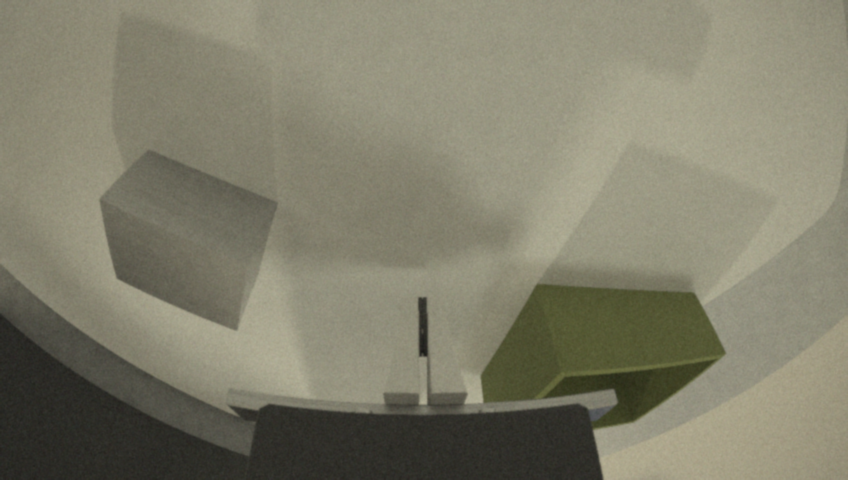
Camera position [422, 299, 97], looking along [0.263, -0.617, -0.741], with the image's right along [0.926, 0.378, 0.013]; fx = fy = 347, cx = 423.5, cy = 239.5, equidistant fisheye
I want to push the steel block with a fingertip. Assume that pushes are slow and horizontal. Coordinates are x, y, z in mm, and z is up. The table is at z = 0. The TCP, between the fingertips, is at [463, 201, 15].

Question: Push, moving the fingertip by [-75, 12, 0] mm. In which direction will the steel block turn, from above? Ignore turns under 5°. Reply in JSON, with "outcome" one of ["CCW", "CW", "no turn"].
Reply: {"outcome": "CCW"}

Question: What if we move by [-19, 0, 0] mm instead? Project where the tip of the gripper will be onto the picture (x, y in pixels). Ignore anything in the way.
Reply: [374, 288]

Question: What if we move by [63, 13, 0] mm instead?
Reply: [566, 312]

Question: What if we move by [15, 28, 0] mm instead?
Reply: [491, 263]

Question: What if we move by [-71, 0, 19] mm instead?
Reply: [221, 292]
